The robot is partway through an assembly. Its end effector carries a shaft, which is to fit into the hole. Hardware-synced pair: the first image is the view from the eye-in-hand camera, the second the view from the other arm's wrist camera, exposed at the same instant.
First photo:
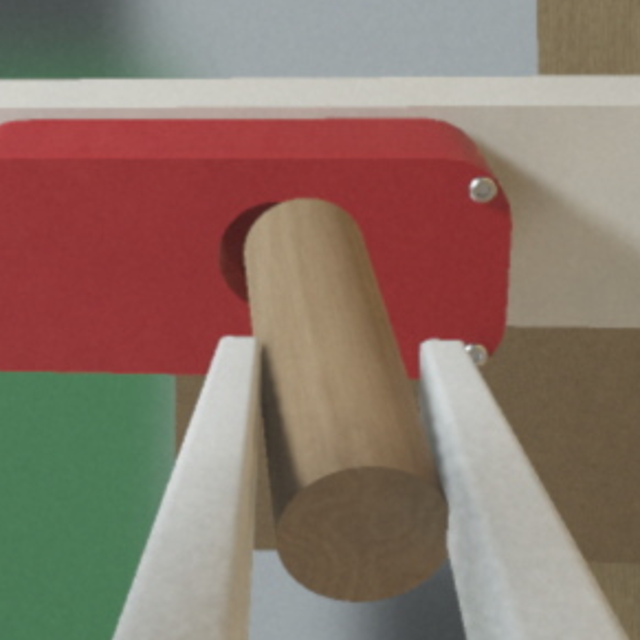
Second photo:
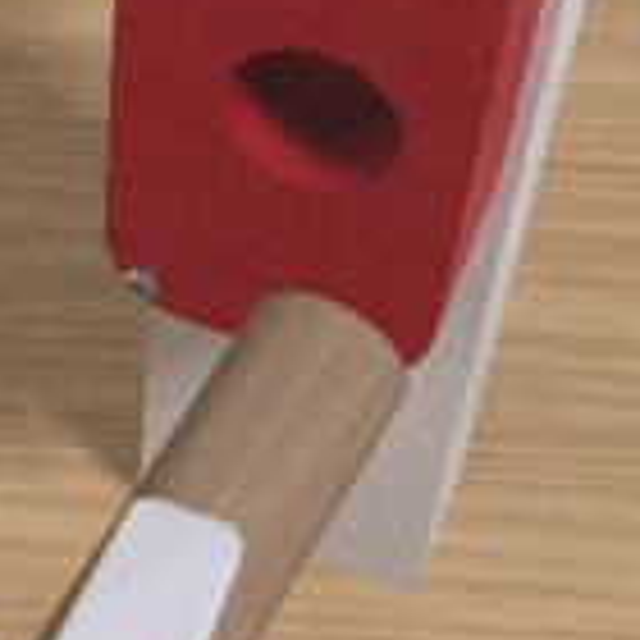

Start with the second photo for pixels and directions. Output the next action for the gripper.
Swing the shaft's tail end 7.1 degrees to the right and 7.1 degrees nearer to the camera, pivoting on its tip. Shift the shaft 12.1 mm to the left and 2.6 mm nearer to the camera. Then slide it straight in.
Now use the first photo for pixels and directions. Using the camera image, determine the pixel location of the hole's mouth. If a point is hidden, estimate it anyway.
[276, 257]
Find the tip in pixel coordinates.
[304, 251]
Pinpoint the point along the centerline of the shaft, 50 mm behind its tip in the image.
[351, 473]
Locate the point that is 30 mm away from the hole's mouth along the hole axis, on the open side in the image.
[273, 329]
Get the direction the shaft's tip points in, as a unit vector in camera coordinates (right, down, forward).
[-0.01, -0.41, 0.91]
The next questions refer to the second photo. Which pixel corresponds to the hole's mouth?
[311, 122]
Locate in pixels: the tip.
[329, 352]
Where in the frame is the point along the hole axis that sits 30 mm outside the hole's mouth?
[218, 315]
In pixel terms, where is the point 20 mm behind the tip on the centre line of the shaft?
[238, 496]
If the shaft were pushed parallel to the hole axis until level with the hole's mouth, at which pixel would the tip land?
[403, 182]
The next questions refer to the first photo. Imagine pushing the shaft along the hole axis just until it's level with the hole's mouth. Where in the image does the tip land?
[303, 197]
